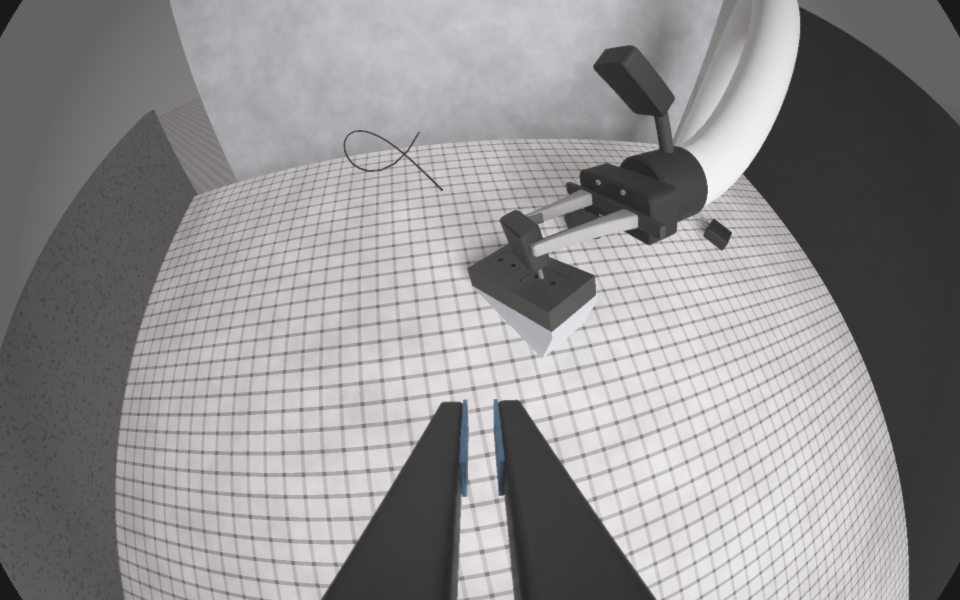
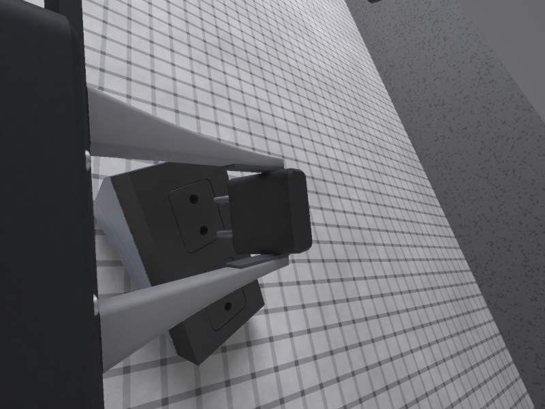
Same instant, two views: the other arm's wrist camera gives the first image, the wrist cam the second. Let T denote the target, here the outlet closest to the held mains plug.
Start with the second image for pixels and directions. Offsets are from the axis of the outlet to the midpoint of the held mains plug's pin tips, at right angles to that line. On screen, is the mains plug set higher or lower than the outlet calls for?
lower
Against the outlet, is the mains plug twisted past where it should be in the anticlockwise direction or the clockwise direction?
clockwise
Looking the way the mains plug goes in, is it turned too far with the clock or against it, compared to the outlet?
With it
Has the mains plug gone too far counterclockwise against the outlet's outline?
No
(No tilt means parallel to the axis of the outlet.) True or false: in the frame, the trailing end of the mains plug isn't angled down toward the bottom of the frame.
True
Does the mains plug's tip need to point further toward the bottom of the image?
No
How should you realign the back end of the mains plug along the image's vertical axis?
Tilt it down
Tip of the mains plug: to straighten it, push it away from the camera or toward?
Away
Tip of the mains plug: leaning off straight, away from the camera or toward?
Toward
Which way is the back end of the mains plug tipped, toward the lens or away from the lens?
Away from the lens
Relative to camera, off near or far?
Far
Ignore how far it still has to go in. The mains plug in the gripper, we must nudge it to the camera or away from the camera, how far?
To the camera, 5.7 mm.
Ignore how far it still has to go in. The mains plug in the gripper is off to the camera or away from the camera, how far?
Away from the camera, 5.7 mm.
